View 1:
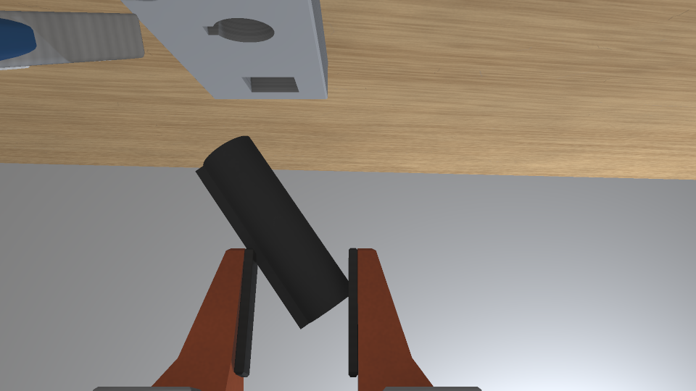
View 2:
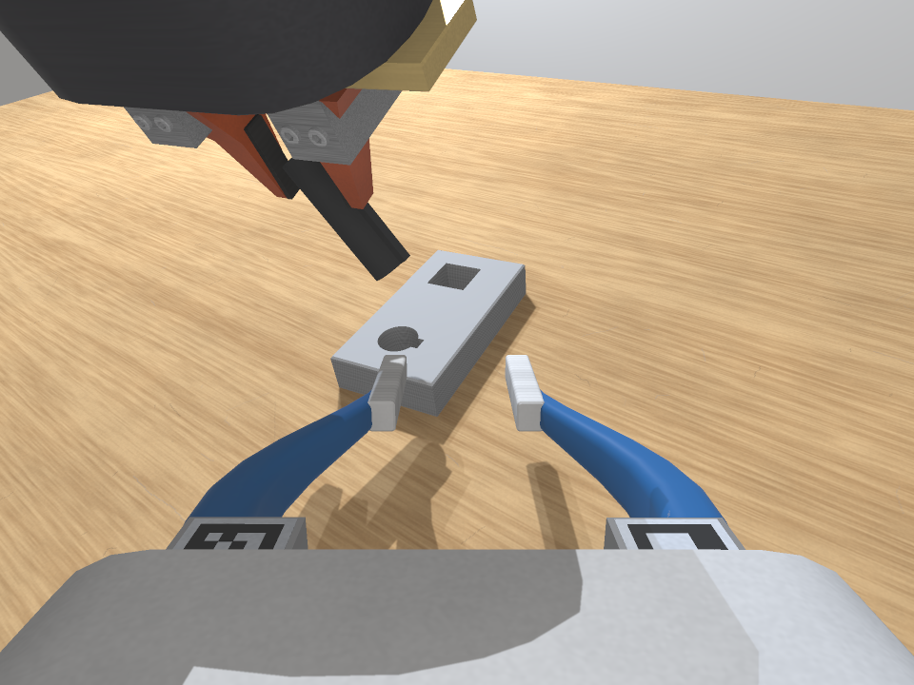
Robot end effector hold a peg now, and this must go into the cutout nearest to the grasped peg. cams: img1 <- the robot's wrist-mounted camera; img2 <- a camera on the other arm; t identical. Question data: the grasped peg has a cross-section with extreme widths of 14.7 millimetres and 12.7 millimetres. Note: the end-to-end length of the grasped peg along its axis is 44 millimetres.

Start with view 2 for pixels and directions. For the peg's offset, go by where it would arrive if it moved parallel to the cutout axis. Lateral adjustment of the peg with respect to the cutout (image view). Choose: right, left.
Left
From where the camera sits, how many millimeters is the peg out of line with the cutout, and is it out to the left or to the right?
2.5 mm, to the right
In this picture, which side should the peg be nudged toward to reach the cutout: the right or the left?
It should be nudged toward the left.
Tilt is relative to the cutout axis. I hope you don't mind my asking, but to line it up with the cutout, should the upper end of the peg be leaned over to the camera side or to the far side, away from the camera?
Camera side
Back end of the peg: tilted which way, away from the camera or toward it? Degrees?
Away from the camera, 21.6°
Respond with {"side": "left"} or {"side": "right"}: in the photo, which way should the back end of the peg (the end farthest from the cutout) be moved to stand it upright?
{"side": "right"}
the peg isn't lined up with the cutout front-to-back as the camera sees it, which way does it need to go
back, away from the camera
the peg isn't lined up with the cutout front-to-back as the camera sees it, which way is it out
forward, toward the camera
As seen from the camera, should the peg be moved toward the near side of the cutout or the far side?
far
